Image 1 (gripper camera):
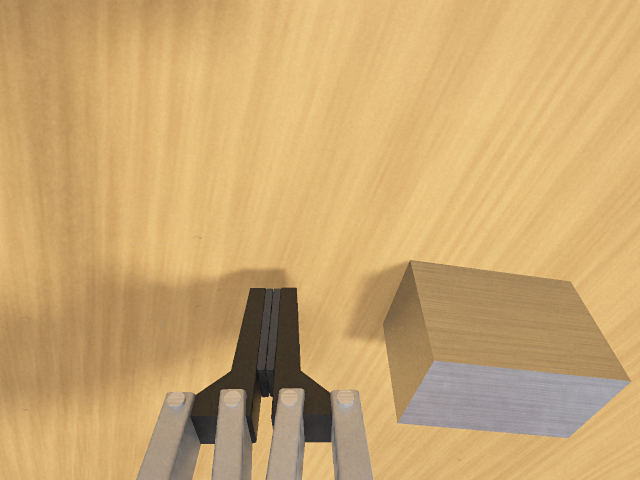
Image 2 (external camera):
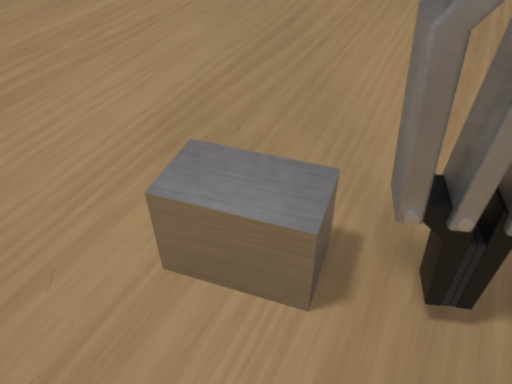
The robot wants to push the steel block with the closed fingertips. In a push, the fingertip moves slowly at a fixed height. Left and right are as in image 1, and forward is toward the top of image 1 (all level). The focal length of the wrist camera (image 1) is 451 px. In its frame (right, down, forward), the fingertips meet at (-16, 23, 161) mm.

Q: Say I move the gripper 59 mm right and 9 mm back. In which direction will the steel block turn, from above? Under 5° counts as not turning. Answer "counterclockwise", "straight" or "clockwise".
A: straight

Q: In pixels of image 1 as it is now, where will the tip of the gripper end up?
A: (434, 318)
